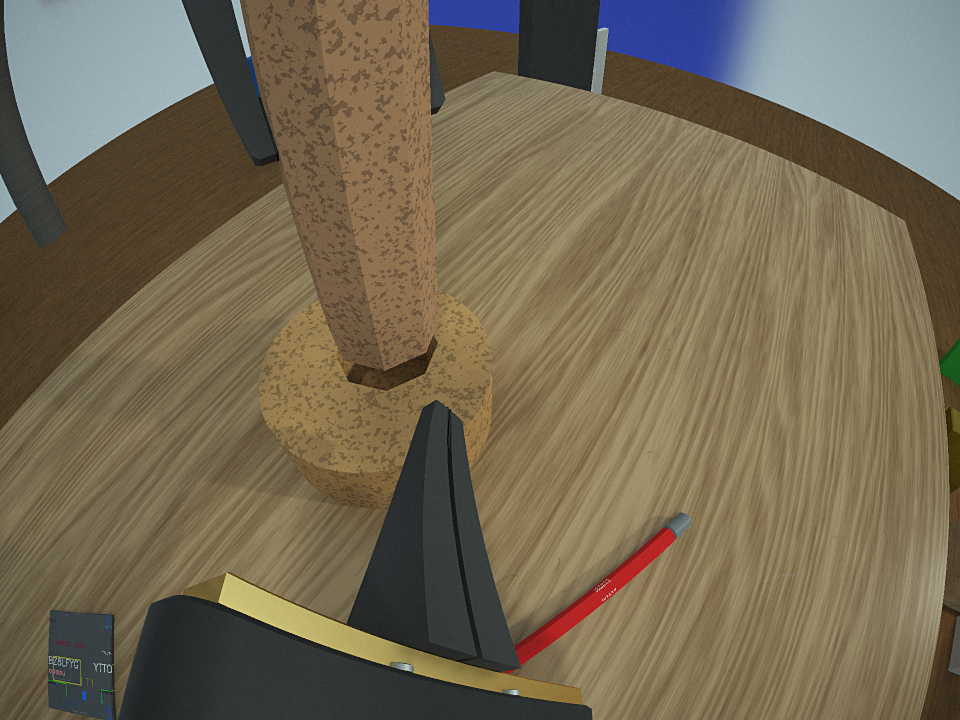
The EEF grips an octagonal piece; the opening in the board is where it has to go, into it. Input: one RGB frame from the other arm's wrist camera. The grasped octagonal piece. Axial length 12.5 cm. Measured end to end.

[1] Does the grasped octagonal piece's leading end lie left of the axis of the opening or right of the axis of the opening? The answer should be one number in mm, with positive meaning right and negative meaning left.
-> +1
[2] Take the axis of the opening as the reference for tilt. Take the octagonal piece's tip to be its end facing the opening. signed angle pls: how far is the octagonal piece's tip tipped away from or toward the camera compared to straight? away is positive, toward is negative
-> +5°
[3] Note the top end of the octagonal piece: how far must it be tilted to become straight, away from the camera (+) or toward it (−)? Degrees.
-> 5°
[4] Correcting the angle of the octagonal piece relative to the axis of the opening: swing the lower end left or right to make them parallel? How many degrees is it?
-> Right, 1°
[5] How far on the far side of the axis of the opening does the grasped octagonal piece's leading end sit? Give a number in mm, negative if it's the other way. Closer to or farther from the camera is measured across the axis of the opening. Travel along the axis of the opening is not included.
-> -19
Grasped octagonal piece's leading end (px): (383, 323)
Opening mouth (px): (386, 348)
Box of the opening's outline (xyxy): [337, 312, 436, 389]
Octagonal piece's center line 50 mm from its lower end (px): (362, 210)
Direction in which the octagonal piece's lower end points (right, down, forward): [-0.03, 0.56, 0.83]
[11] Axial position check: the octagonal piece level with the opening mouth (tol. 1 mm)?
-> No
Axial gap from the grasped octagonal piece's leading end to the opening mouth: 34 mm
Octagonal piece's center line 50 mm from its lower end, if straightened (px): (358, 203)
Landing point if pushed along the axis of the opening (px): (397, 380)
